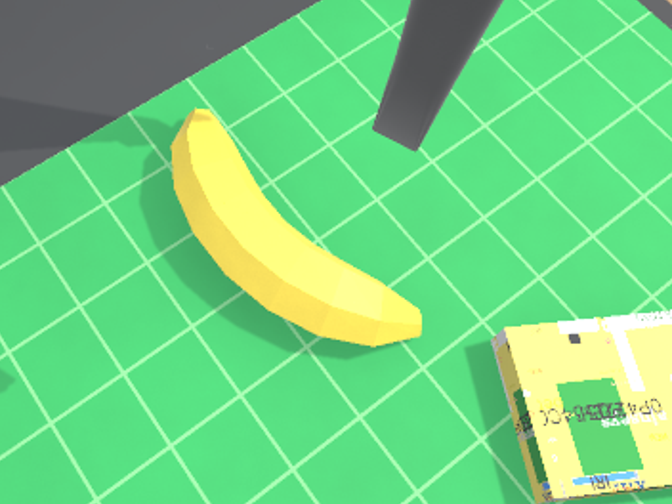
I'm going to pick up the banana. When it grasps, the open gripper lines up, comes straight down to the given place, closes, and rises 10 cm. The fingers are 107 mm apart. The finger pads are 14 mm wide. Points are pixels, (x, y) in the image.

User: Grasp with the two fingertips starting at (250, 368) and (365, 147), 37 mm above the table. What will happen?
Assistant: The fingers miss it, and close on air.
